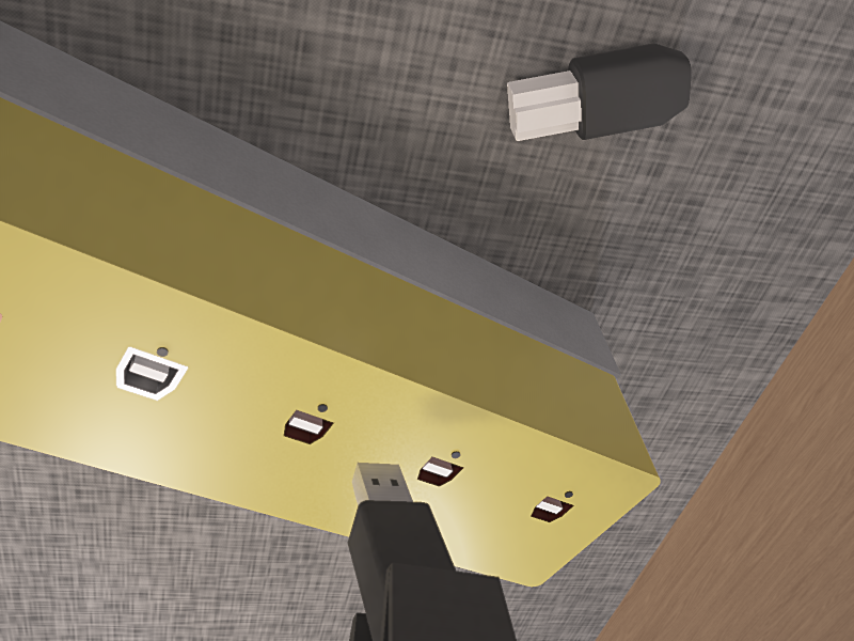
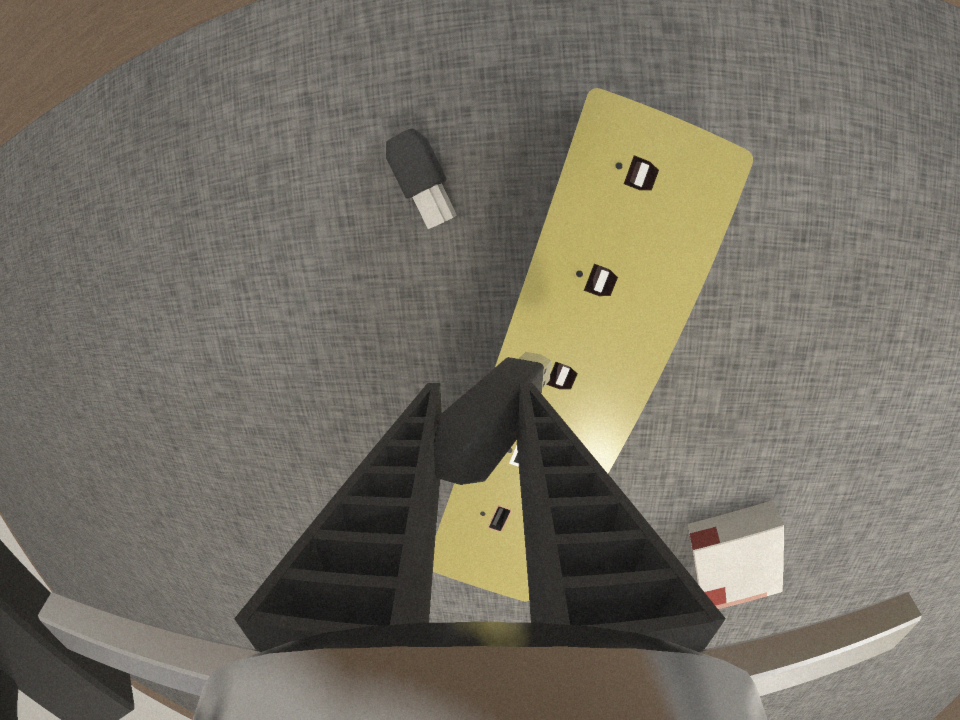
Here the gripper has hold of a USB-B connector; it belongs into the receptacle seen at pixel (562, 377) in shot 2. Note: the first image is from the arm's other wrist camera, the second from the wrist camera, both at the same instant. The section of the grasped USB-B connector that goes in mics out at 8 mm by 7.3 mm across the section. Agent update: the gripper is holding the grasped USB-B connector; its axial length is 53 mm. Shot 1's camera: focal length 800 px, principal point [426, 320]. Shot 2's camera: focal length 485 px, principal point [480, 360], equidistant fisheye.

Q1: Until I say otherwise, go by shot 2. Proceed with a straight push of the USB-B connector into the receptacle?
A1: No. Tilt the USB-B connector's rear end 13.2° right and 4.0° farther from the camera, pivoting on its tip. Turn it 16.0° clockwise, as seen from its rear end. Shift the USB-B connector 7.5 mm right and 10.5 mm farther from the camera. Then slide it straight in.
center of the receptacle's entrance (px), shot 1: [306, 428]
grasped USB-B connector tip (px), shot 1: [373, 478]
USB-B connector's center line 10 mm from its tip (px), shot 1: [385, 514]
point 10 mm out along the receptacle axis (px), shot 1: [306, 467]
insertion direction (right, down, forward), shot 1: [-0.13, -0.64, 0.76]
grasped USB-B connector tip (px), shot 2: [537, 367]
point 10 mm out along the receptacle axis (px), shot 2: [561, 392]
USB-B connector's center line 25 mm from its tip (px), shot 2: [504, 403]
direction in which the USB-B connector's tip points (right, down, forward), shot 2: [0.40, -0.31, 0.86]
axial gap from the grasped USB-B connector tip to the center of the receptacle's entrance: 17.1 mm
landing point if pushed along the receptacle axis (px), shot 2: [542, 343]
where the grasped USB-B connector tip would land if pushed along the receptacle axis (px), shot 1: [366, 411]
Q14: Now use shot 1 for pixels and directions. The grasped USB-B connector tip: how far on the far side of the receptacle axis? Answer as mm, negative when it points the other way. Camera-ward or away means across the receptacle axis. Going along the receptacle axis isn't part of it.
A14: -3.7
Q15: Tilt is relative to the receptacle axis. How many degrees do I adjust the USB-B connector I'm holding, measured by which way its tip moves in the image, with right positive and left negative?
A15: 7.9°
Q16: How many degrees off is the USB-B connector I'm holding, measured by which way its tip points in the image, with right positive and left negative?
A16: -7.9°
